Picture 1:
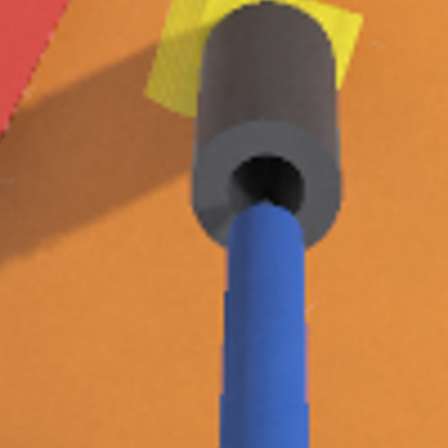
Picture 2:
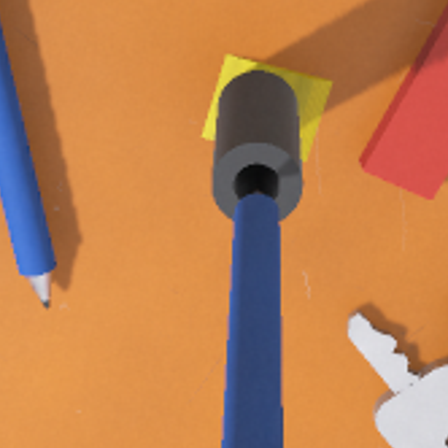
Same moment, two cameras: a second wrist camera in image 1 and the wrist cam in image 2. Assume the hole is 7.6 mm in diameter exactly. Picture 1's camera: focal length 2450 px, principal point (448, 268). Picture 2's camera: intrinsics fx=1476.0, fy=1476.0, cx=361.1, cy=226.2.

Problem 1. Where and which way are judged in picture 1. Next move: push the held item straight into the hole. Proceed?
Yes. It's lined up and straight, so guide it straight in.
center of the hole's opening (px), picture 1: (266, 191)
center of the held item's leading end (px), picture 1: (265, 202)
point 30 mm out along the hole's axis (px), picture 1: (263, 325)
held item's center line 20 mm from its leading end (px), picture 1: (265, 289)
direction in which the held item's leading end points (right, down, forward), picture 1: [-0.06, -0.41, 0.91]
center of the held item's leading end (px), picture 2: (257, 191)
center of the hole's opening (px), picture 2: (257, 185)
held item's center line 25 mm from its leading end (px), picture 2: (256, 260)
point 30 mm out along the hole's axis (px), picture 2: (256, 267)
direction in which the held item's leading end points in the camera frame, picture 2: [-0.06, -0.42, 0.91]
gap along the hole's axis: 2.7 mm
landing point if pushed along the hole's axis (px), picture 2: (257, 185)
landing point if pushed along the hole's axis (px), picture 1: (265, 191)
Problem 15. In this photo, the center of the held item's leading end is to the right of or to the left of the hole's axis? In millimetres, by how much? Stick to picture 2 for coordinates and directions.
0.0 mm
